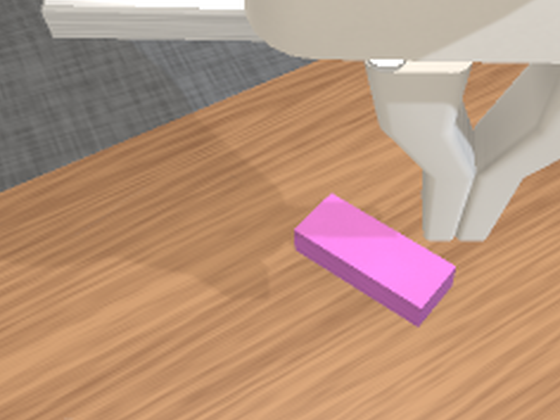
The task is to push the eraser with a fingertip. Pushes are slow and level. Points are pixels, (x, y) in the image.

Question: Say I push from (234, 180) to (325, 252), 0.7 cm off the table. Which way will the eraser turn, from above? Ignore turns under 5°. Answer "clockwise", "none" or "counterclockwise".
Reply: counterclockwise
